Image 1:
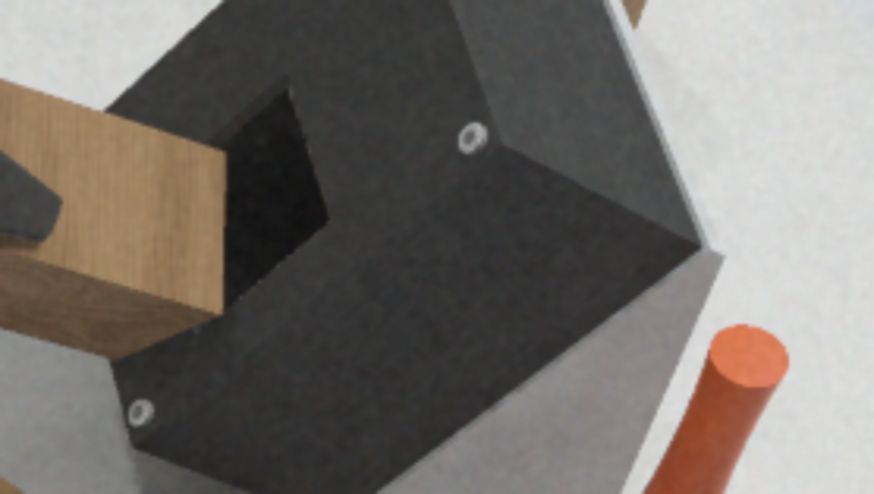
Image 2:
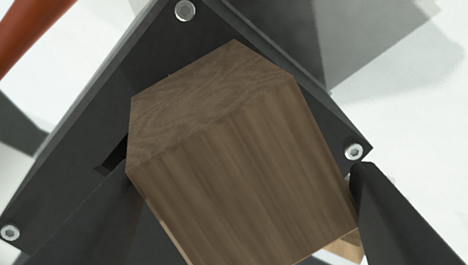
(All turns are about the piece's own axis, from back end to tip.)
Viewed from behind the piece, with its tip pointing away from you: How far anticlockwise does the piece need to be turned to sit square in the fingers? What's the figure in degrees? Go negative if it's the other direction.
-28.5
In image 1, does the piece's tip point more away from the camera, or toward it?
away
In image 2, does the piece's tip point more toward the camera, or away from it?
away
